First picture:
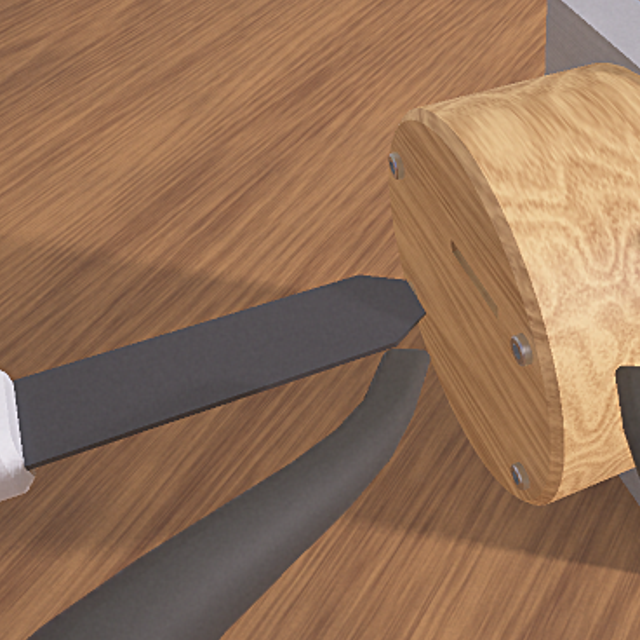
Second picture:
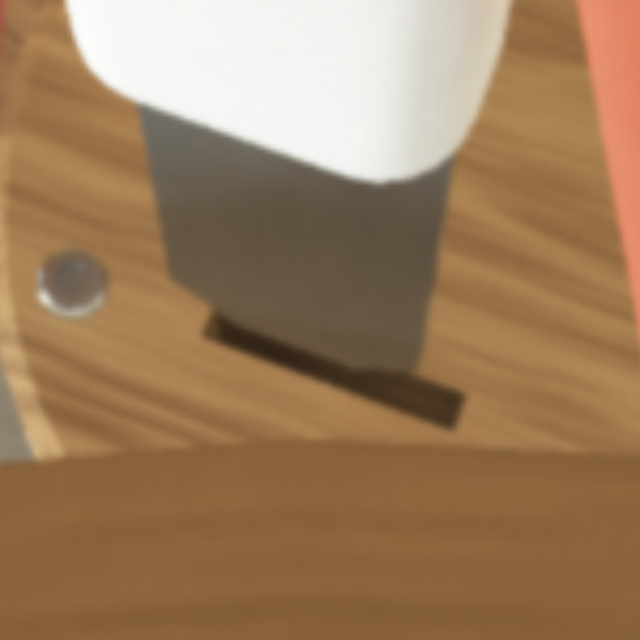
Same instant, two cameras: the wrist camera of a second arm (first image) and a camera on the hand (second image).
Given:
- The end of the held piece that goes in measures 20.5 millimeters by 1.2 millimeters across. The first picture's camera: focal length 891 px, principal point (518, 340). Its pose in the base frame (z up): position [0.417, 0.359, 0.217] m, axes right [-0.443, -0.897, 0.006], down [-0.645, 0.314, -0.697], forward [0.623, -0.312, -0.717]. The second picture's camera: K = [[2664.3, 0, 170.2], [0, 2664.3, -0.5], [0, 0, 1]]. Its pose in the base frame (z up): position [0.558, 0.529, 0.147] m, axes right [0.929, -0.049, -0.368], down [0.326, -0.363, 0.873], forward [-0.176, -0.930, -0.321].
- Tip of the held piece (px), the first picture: (416, 296)
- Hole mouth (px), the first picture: (473, 278)
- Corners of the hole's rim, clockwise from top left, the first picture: (451, 238), (498, 307), (498, 320), (451, 251)
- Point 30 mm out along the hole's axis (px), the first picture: (330, 324)
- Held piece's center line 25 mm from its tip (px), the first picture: (289, 337)
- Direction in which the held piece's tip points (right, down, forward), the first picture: [0.90, -0.31, 0.31]
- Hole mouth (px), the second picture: (333, 365)
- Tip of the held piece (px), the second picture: (296, 343)
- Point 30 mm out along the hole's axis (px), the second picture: (336, 270)
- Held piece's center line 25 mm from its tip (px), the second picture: (294, 257)
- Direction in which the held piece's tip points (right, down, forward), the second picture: [0.05, 0.36, 0.93]
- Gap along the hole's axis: 13 mm
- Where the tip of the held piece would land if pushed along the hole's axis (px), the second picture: (296, 381)
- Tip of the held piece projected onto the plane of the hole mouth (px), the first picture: (478, 276)
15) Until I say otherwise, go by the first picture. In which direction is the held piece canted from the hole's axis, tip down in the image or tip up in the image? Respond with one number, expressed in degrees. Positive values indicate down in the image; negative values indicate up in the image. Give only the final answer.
0
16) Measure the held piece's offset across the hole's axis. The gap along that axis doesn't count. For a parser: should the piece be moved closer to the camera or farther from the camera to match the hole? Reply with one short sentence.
It should be moved farther from the camera.
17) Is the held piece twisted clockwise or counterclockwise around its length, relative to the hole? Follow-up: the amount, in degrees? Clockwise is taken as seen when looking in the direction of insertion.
0 degrees
